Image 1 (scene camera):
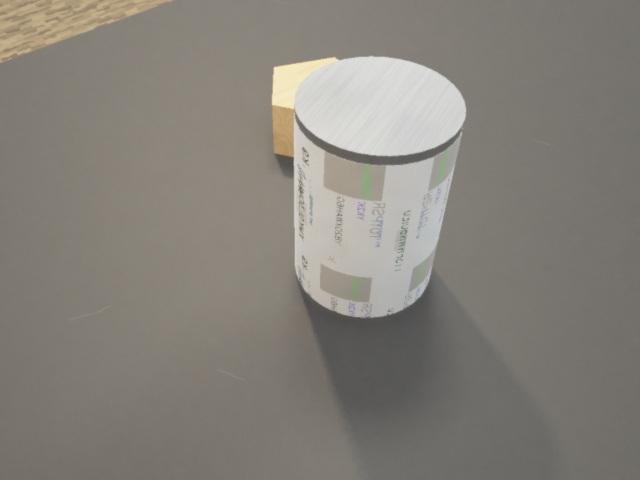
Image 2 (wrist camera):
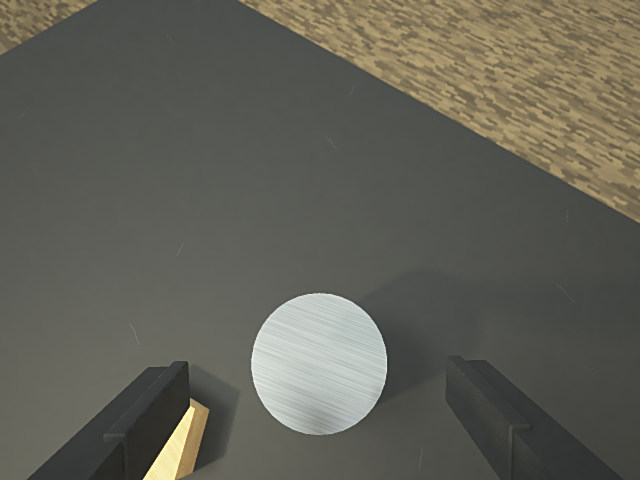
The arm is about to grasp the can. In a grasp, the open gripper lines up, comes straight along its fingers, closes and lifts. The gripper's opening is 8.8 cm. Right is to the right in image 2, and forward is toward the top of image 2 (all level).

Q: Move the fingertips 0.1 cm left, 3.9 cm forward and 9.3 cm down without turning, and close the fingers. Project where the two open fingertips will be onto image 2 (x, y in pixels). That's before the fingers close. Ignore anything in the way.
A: (246, 328) and (388, 325)

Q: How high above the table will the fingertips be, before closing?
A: 9.1 cm

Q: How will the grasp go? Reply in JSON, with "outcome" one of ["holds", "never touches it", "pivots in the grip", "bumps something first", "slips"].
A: {"outcome": "holds"}
